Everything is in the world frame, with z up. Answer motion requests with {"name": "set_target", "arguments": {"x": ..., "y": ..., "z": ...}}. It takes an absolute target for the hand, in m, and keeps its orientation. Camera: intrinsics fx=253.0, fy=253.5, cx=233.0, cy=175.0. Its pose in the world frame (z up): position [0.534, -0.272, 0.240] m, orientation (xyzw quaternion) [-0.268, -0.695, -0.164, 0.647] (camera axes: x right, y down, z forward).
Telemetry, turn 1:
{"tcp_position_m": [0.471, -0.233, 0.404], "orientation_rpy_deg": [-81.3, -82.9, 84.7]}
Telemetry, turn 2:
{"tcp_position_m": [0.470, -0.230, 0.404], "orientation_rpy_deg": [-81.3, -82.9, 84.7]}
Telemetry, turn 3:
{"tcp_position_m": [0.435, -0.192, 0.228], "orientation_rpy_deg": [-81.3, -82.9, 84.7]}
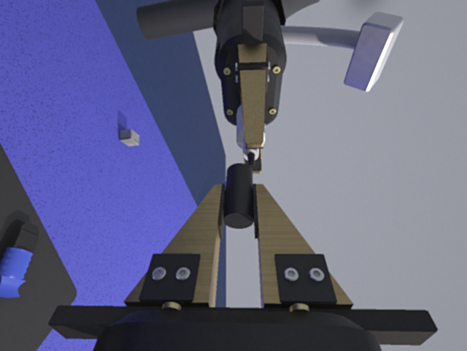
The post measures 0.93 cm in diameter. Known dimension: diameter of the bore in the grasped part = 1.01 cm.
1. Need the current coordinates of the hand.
[0.435, -0.192, 0.228]
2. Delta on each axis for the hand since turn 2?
[-0.035, 0.038, -0.176]
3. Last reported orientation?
[-81.3, -82.9, 84.7]
